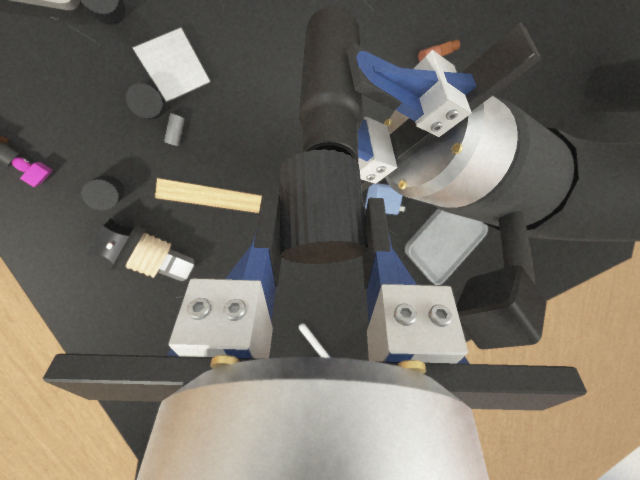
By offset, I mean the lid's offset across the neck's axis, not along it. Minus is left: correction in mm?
3.6 mm
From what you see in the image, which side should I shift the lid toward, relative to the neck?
The right
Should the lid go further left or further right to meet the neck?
right
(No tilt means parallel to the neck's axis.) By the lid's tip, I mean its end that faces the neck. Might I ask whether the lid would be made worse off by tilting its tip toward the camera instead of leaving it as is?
Yes
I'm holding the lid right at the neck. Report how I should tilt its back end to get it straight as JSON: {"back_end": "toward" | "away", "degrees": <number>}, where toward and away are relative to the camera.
{"back_end": "toward", "degrees": 9.0}
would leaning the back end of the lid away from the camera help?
no
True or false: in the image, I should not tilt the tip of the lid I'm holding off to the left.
True
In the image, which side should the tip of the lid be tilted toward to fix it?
Right
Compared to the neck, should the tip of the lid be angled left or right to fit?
Right.
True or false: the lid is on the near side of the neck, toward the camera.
True
